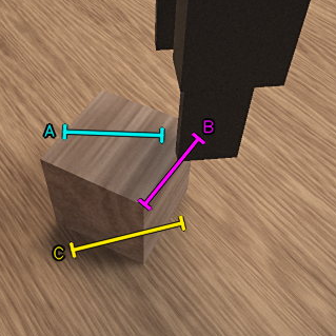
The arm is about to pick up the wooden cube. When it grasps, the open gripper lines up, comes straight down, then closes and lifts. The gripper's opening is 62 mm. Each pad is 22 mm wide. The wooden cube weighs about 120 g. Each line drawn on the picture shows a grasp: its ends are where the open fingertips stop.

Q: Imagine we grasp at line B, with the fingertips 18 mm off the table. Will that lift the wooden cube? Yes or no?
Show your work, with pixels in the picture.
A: Open fingertips: [144, 204] and [198, 138]
Way in: a finger hits the wooden cube at [163, 168].
Answer: No
